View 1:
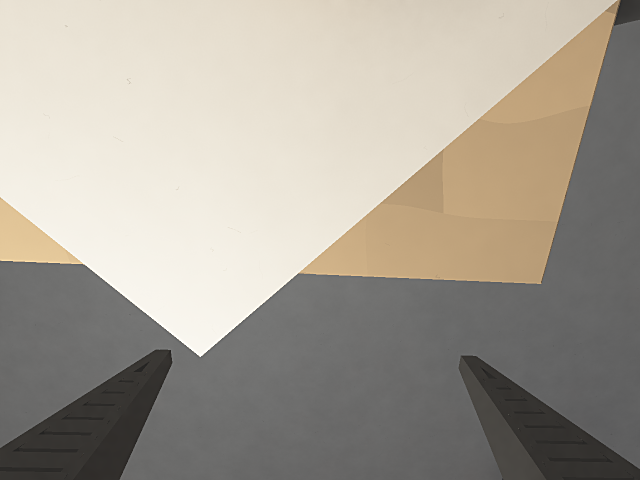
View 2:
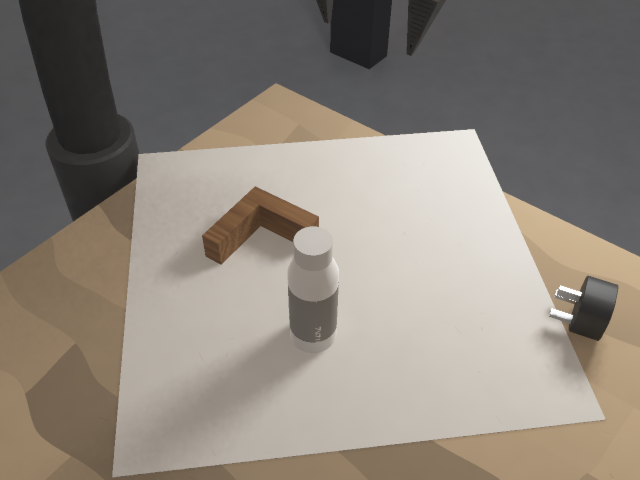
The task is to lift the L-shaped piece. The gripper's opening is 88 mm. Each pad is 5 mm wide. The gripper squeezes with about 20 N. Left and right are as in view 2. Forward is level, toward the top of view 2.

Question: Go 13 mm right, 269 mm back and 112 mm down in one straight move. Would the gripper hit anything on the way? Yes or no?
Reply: Yes
